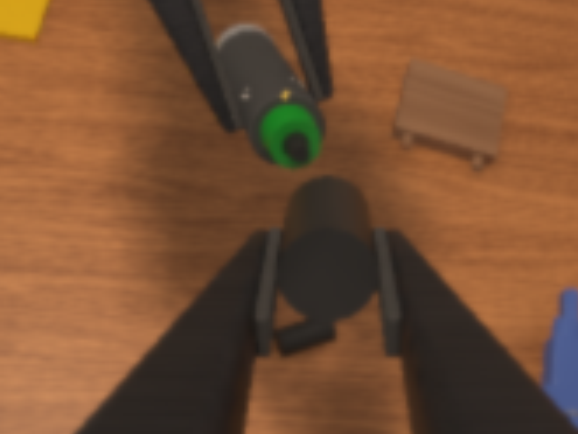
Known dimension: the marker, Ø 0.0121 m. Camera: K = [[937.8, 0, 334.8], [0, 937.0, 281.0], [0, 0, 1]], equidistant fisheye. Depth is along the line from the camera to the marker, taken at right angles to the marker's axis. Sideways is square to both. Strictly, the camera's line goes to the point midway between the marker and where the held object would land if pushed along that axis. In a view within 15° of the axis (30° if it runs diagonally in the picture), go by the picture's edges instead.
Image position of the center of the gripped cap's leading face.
(327, 215)
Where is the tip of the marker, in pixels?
(301, 154)
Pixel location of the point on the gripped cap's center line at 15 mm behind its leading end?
(327, 243)
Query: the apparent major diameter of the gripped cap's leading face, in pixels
85
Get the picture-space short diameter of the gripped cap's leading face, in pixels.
80
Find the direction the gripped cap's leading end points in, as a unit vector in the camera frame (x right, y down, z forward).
[-0.01, -0.38, 0.93]
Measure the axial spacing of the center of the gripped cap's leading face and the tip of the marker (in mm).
22.3
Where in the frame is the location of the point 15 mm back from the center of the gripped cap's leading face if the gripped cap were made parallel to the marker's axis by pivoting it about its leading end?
(347, 252)
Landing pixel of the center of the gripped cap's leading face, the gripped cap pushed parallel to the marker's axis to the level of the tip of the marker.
(302, 170)
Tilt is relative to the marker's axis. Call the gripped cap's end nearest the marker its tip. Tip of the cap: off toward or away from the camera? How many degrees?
Away, 13°
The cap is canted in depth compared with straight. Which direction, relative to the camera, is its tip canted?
Away from the camera
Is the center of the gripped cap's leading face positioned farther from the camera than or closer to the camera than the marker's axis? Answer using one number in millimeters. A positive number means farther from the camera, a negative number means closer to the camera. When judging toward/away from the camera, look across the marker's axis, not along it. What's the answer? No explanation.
3.2
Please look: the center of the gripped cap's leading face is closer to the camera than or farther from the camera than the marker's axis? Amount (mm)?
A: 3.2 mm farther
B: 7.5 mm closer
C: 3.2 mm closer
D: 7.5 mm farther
A
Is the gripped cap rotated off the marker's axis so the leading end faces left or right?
Right
